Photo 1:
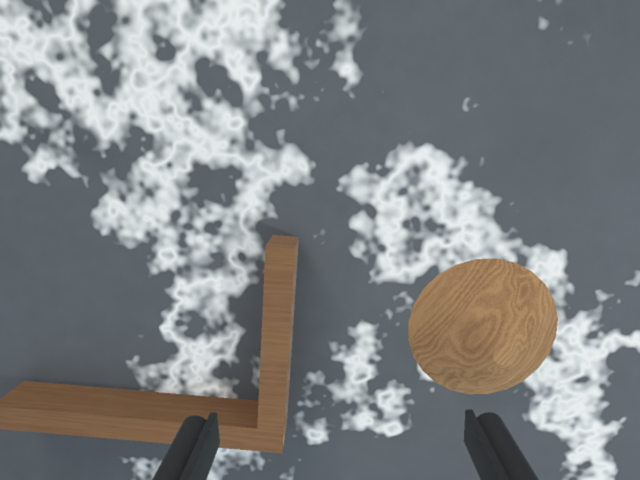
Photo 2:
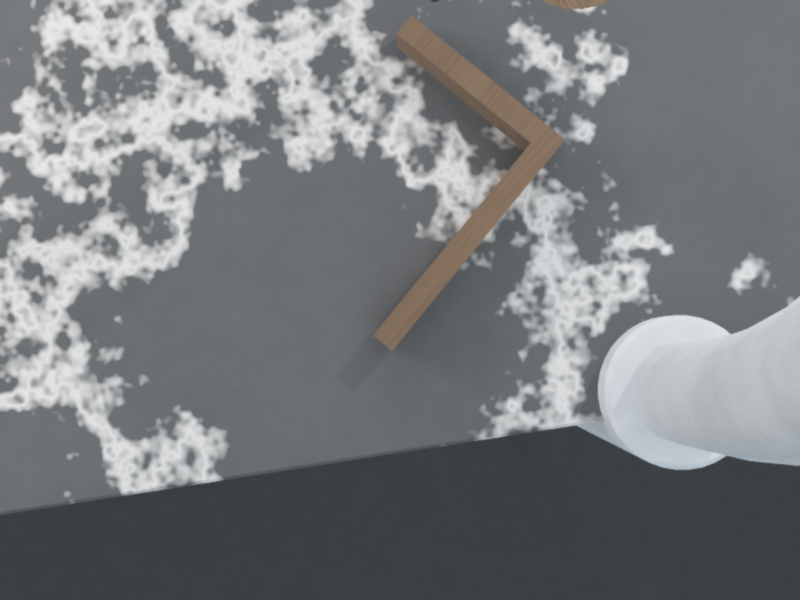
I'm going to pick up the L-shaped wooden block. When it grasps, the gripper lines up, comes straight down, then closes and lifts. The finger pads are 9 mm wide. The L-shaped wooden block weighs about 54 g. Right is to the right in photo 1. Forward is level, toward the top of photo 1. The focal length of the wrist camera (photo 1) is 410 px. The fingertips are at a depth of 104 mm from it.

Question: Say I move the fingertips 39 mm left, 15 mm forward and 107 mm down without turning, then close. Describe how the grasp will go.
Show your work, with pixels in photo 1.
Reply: Open fingertips: (197, 256) and (320, 253)
Their height above the table: 16 mm
Way in: clear.
The fingers overlap it by 8 mm from their tips.
Width at the pads: 14 mm
Once gripped, the pads press on it head-on.
Weight: about 54 g
Center of mass: (196, 384), 91 mm horizontally from the middle of where it's gripped
The pads can hold that.
Answer: It's held firmly, and lifts cleanly.
